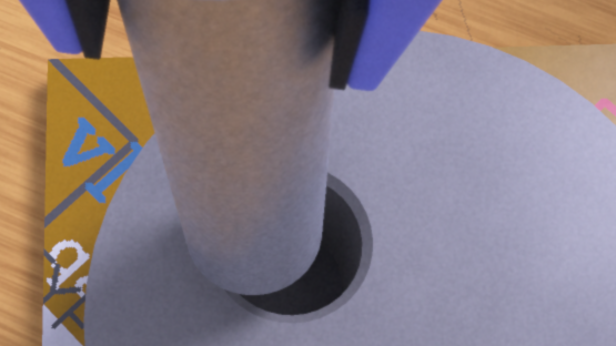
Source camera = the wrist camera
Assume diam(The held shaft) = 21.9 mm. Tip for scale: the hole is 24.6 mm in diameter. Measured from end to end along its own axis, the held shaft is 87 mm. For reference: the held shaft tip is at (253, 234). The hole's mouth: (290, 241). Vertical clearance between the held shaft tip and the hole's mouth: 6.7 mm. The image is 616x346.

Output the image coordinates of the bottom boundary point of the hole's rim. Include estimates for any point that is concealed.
(291, 313)

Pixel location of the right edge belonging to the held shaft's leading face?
(309, 233)

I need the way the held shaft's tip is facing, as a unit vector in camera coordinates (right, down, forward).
[0.06, 0.32, 0.95]

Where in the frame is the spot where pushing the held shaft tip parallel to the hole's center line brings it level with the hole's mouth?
(253, 244)

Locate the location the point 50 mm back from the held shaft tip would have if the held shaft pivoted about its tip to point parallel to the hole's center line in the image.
(260, 123)

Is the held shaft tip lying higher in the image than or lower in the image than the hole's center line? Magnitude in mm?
lower, 0.4 mm

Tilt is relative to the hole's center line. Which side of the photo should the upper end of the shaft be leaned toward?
The right.

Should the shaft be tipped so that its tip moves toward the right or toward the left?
Its tip should move toward the left.

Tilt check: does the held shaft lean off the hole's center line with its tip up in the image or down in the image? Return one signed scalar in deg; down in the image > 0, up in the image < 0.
5

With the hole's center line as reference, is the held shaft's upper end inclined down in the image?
no
